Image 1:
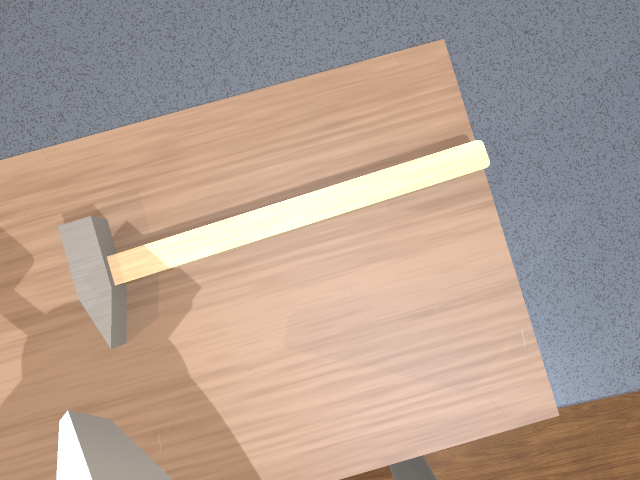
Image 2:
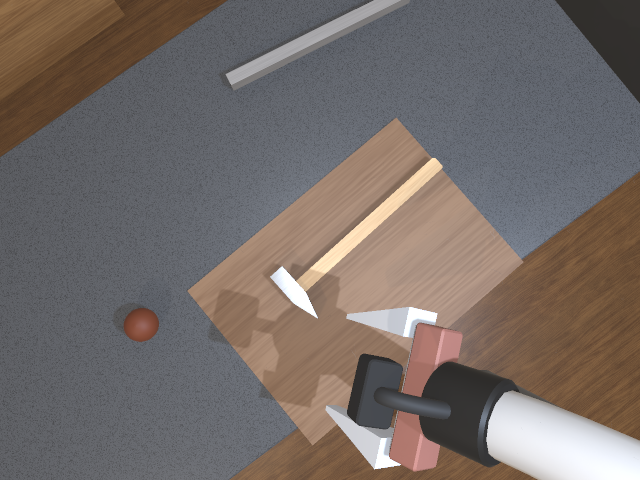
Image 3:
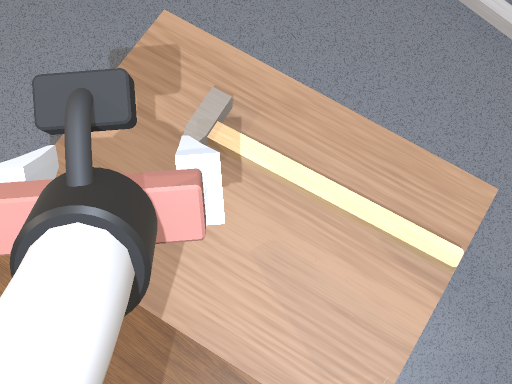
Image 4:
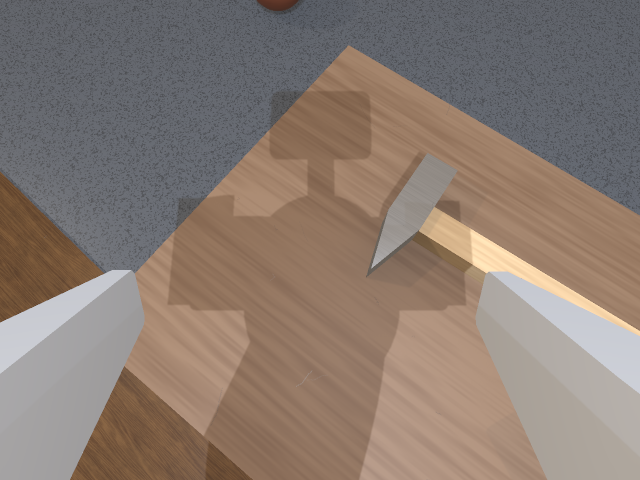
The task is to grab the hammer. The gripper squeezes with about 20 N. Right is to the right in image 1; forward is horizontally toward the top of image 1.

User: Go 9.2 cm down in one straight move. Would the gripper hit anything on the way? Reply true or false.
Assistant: false
